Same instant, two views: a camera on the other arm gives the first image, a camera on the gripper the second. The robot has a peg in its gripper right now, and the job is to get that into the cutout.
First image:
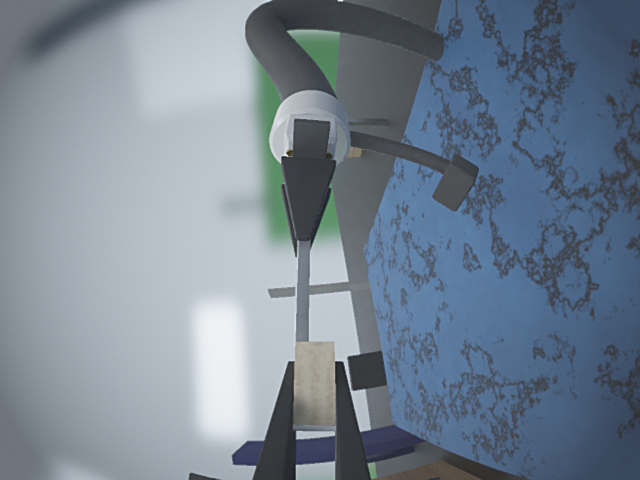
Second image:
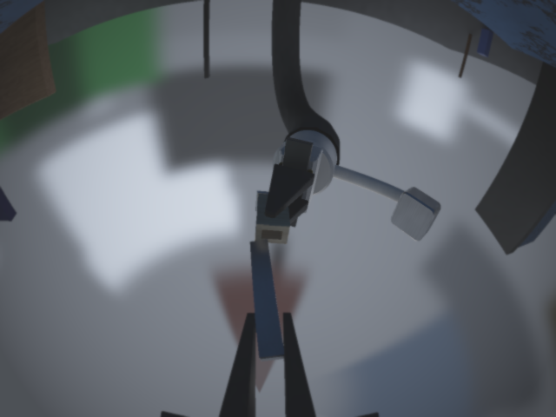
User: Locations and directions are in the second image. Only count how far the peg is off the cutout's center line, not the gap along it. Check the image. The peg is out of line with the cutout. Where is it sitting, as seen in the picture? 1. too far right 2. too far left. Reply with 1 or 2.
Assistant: 2

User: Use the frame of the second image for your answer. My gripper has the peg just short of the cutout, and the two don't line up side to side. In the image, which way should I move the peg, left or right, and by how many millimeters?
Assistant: Right, 8 mm

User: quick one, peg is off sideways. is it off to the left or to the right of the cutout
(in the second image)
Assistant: to the left

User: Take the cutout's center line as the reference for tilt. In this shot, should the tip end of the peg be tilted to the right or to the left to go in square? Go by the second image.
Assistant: It should be tilted to the right.

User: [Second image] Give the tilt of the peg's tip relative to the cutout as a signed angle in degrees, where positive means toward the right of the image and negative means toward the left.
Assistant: -6°

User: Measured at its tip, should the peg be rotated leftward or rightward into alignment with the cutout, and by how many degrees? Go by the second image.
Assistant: Rightward, 6°

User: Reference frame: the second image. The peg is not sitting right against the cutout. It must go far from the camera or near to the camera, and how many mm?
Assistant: Near to the camera, by 7 mm.

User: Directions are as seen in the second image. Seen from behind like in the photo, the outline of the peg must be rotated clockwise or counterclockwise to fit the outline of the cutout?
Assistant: clockwise
